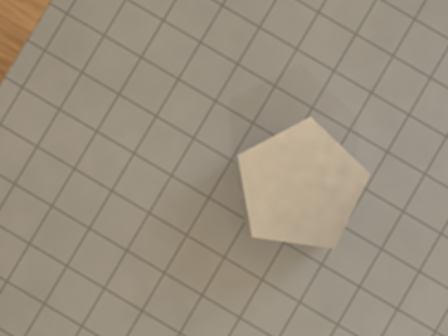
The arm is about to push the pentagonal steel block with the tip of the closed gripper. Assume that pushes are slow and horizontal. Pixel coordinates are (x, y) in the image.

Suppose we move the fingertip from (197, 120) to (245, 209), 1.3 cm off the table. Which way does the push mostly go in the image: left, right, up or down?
down

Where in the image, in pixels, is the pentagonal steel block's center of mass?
(296, 187)

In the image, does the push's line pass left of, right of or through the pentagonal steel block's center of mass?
Left of it

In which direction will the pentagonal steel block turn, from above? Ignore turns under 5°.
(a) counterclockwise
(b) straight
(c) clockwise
a
